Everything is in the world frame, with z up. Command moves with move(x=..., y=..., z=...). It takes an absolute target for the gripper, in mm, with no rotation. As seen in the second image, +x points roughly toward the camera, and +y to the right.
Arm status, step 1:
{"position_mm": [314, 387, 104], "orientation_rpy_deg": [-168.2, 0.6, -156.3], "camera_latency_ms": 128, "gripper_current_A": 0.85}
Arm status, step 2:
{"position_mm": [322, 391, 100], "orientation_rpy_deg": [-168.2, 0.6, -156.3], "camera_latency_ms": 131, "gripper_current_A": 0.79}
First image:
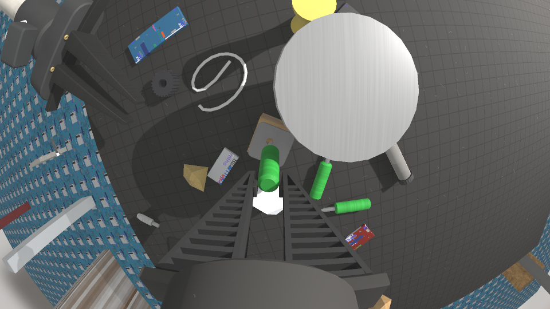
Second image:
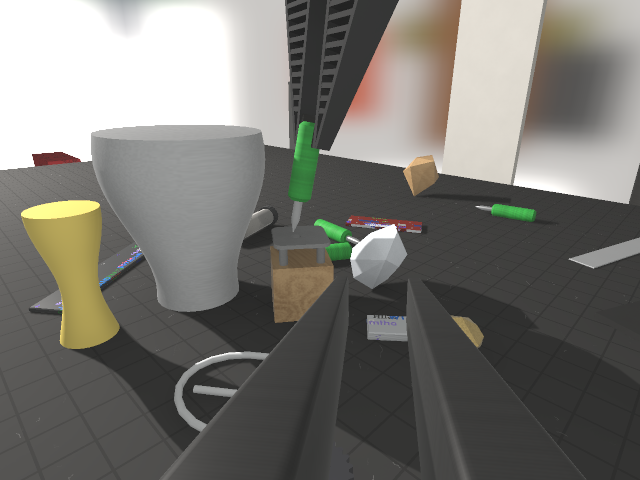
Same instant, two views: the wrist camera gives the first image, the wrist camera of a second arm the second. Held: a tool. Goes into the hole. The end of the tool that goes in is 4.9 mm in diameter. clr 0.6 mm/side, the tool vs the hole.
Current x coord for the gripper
322 mm
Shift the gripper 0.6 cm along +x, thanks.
move(x=328, y=391, z=100)
